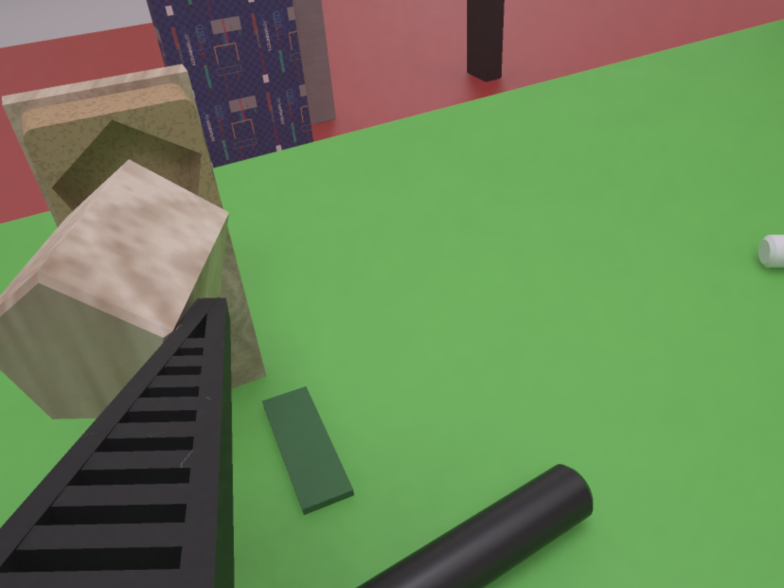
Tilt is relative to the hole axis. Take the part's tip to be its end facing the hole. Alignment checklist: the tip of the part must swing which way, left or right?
left

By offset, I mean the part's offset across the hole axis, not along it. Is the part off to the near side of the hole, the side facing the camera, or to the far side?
near

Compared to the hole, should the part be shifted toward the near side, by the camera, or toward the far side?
Toward the far side, 8 mm.
